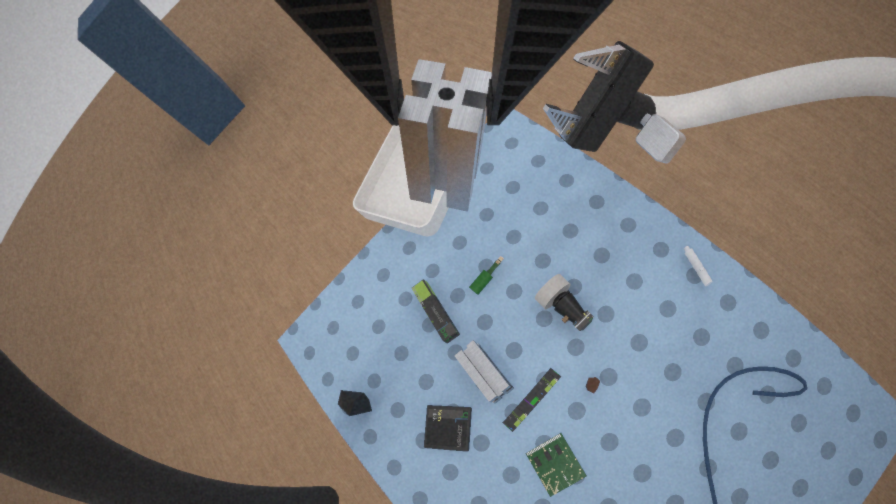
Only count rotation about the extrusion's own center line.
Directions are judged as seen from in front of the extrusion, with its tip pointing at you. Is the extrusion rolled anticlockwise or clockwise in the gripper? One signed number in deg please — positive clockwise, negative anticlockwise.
-13
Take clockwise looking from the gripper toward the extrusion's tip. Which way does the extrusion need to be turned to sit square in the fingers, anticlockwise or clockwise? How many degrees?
anticlockwise, 13°
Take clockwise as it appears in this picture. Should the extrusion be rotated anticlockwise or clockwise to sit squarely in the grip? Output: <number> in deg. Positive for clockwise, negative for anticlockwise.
-13
